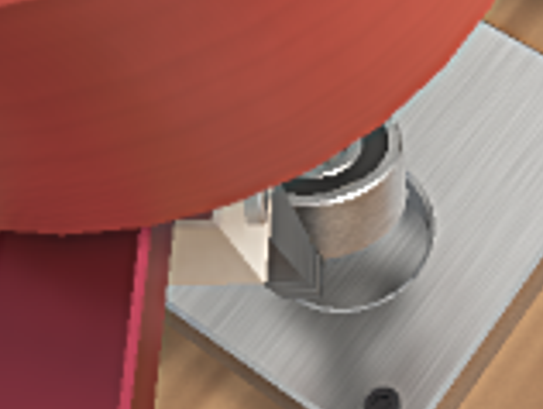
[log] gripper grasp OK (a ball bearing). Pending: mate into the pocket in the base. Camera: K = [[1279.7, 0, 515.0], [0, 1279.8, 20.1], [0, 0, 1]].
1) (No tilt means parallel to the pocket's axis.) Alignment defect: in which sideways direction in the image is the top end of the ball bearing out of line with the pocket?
Right
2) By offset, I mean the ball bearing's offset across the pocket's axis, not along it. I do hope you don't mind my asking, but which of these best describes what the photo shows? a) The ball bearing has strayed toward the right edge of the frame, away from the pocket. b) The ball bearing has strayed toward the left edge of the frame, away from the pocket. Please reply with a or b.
b
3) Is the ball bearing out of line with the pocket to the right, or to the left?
left
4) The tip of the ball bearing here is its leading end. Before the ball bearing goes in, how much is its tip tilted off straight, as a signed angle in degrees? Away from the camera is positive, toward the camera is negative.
-20°
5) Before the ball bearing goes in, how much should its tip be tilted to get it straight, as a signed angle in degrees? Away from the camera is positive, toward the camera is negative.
+20°
